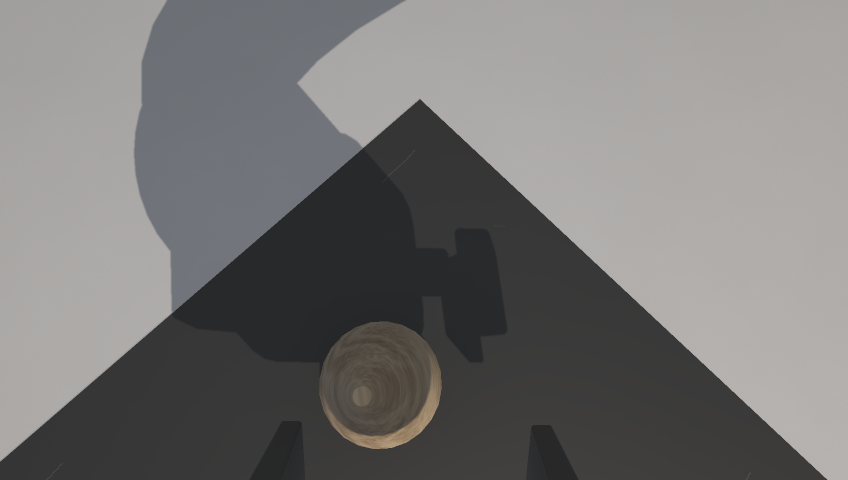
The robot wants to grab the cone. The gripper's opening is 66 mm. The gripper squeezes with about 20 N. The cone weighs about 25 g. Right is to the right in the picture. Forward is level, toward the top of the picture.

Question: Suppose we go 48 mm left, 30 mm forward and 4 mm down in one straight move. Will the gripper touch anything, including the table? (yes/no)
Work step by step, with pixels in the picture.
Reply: Path of the gripper's tip: [416, 454] to [263, 348]
Height above the table: 42 mm to 38 mm
After 42 mm, a finger hits the cone at [407, 402].
Answer: yes
